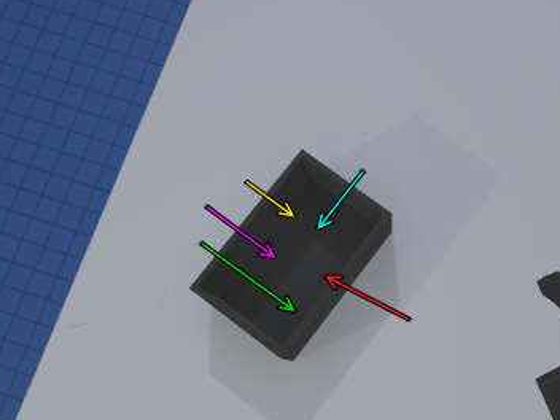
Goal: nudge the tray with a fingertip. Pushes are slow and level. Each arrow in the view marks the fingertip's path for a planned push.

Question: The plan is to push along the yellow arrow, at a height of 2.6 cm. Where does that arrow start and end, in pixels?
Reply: From (246, 182) to (292, 215)

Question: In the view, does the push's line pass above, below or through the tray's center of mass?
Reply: Above it

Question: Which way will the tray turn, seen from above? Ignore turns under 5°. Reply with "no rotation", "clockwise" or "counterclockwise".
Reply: clockwise
